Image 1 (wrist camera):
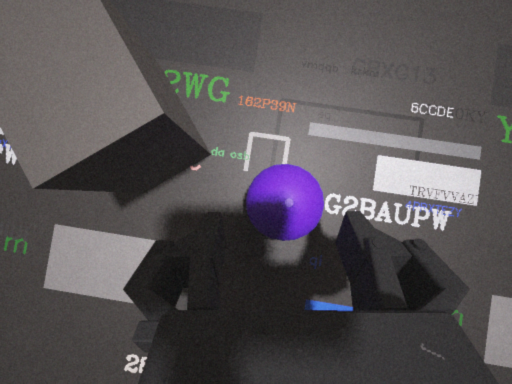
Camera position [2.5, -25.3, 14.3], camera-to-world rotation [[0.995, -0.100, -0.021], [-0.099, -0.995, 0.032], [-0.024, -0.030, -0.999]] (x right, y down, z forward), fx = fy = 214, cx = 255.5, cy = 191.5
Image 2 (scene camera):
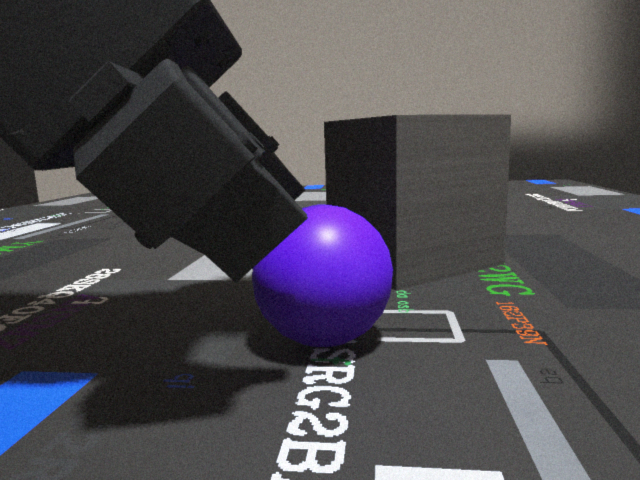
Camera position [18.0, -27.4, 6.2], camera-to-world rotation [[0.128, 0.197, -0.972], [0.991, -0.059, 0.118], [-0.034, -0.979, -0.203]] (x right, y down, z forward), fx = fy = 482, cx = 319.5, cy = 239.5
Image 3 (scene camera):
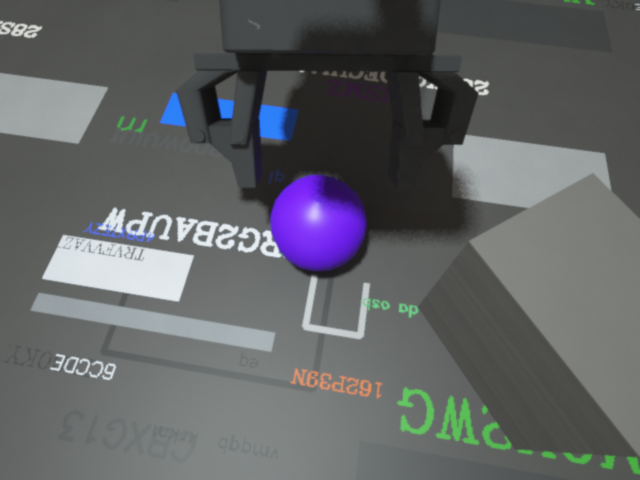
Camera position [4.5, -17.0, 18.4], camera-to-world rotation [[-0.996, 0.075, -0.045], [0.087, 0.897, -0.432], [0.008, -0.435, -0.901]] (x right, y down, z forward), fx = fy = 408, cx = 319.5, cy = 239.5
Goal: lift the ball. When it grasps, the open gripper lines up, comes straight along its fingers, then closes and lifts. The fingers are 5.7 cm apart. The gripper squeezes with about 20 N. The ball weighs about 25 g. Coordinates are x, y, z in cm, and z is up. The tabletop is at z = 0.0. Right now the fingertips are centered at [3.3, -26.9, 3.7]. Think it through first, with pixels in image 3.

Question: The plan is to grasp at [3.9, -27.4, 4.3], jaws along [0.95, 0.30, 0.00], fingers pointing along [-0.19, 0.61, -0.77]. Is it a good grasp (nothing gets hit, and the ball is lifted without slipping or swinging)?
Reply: Open fingertips: [245, 184] and [371, 142]
Their height above the table: 4.3 cm
Way in: clear.
Between the pads: nothing. They close 0.6 cm short of it.
Answer: No
